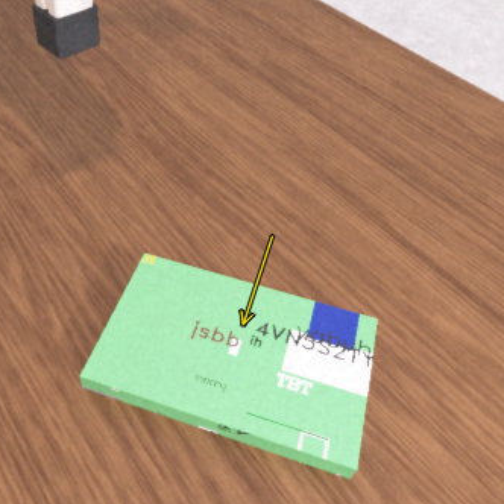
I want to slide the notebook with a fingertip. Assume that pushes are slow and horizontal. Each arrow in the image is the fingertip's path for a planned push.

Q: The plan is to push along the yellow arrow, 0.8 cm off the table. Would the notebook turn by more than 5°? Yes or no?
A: No
